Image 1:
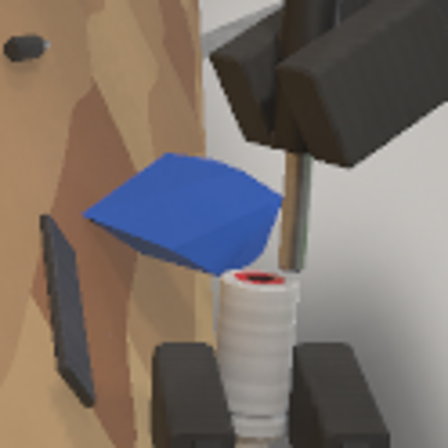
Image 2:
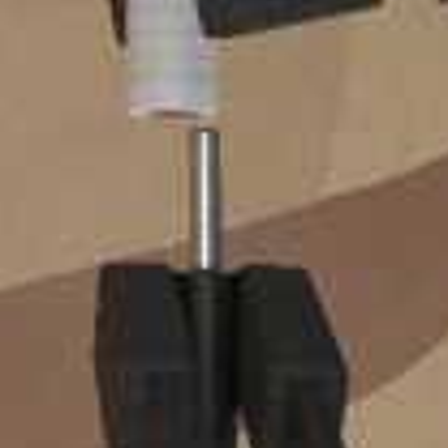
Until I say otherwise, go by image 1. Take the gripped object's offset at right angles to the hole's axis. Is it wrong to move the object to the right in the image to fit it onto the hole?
Yes
